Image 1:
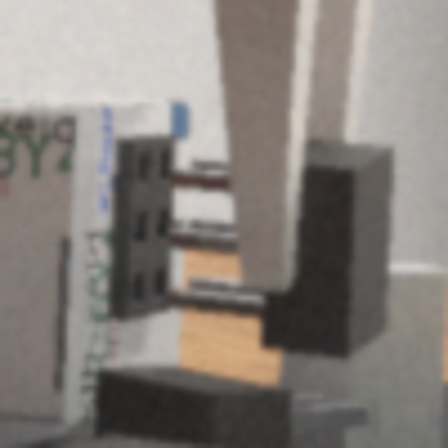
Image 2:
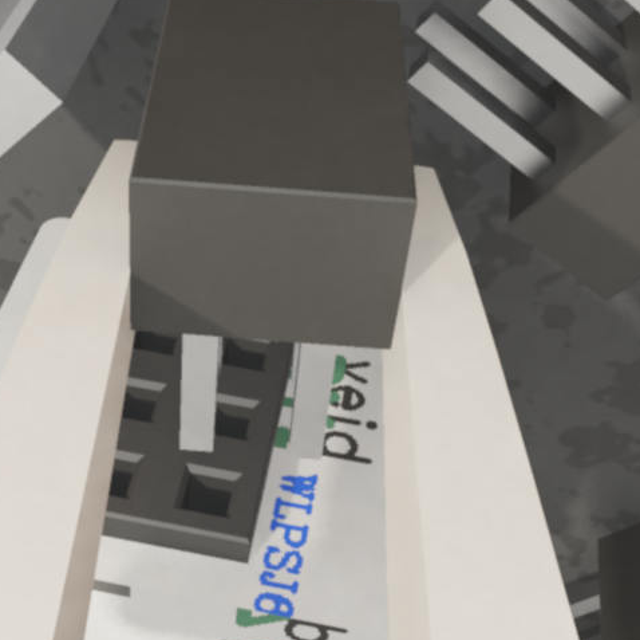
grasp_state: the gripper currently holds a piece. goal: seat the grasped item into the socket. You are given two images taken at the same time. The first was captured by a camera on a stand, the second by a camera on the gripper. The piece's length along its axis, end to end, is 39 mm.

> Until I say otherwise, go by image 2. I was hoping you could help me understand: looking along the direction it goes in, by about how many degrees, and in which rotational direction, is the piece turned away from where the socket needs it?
7° counterclockwise
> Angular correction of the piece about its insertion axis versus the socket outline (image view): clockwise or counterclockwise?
clockwise
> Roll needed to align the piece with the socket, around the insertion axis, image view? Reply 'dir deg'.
cw 7
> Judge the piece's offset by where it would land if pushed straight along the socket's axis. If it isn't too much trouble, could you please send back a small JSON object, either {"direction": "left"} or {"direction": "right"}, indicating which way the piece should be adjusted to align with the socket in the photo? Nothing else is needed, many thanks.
{"direction": "left"}
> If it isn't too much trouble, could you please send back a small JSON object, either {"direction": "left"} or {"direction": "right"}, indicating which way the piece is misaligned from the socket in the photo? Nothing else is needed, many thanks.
{"direction": "right"}
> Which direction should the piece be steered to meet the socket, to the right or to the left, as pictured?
It should be steered to the left.
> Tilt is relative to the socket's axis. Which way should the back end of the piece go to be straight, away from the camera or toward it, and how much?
Toward the camera, 2 degrees.
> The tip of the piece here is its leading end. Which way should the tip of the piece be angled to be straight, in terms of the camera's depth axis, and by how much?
Away from the camera, 2°
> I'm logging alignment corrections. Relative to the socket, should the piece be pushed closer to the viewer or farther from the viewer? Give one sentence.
It should be pushed farther from the viewer.
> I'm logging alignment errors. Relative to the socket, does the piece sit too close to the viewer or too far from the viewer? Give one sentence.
It sits too close to the viewer.
